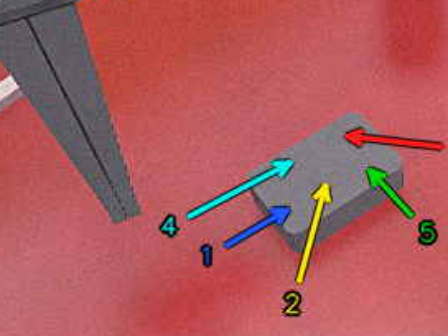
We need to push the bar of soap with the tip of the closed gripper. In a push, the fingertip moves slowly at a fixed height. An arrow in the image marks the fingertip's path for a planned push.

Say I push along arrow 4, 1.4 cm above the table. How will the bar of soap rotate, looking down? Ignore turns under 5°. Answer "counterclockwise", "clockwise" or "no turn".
clockwise
